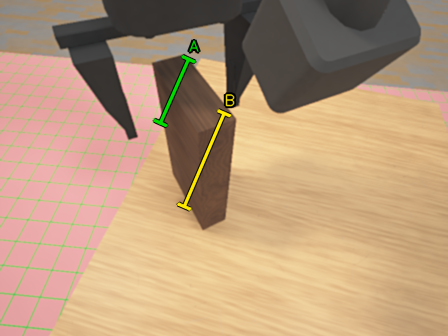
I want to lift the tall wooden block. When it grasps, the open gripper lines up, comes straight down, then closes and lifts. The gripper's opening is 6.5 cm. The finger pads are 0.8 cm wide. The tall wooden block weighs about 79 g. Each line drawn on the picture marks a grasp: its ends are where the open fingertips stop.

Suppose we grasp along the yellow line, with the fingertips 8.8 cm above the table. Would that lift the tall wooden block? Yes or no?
No
